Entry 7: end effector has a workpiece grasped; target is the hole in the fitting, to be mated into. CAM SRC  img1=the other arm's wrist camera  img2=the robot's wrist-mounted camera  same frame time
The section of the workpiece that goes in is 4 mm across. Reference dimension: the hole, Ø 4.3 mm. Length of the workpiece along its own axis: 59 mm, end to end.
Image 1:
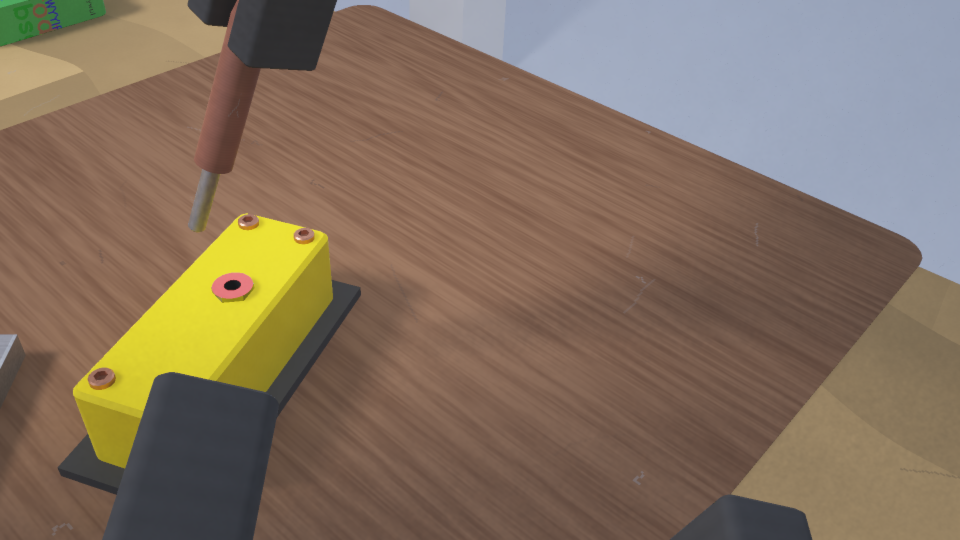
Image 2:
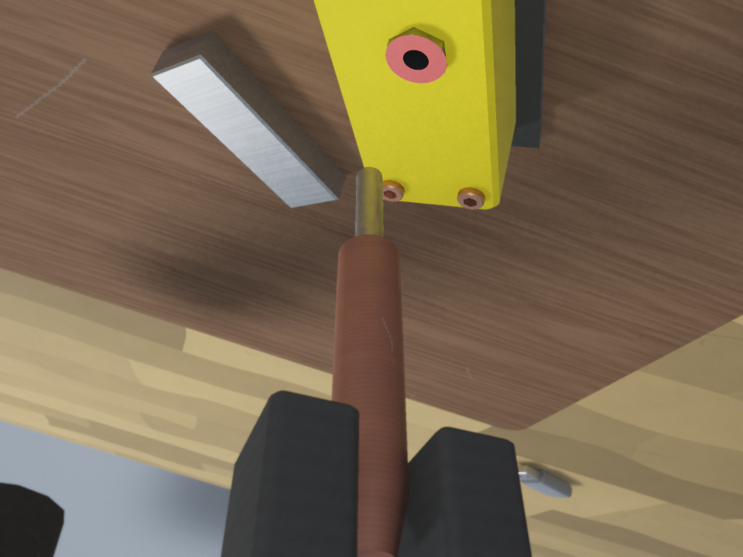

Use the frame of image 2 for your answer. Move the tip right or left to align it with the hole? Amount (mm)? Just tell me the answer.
right, 1.6 mm

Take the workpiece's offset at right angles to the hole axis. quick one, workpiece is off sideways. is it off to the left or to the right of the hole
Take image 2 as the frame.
to the left

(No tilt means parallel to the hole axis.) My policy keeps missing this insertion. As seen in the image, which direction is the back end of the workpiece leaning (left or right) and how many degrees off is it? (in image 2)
Right, 11 degrees

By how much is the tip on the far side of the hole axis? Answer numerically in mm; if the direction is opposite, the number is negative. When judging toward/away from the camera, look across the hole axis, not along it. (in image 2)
5.7

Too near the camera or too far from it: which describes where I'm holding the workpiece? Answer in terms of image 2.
Too far from it.

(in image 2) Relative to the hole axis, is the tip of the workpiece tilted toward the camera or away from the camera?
away

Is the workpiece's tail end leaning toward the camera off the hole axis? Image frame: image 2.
yes

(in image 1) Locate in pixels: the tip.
(196, 228)

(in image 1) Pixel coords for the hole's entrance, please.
(232, 285)

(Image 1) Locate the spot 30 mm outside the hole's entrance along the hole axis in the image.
(213, 185)

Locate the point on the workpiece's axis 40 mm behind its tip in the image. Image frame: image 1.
(237, 74)

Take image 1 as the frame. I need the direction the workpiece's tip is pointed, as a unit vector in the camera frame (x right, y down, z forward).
[-0.38, 0.78, 0.50]

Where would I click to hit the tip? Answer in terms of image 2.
(369, 174)

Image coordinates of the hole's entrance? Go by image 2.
(415, 59)

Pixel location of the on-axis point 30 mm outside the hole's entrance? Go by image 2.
(369, 211)

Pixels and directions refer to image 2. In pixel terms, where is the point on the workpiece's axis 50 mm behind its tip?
(368, 471)

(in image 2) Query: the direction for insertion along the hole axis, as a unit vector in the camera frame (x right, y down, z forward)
[0.25, -0.86, 0.45]

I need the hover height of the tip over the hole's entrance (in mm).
20.0 mm

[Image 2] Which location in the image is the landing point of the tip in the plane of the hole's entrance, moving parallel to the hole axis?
(399, 80)

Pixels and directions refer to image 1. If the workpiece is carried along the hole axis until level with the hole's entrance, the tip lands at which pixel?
(209, 293)
